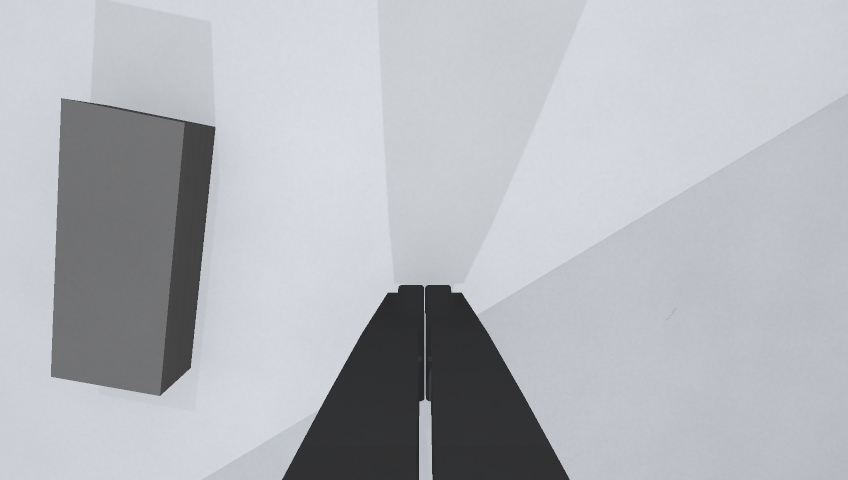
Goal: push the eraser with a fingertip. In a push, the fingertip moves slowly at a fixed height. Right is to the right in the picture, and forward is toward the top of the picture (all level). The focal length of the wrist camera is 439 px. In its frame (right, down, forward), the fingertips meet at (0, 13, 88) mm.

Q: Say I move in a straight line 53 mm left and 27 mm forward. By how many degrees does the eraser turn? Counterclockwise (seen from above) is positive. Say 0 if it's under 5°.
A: 34
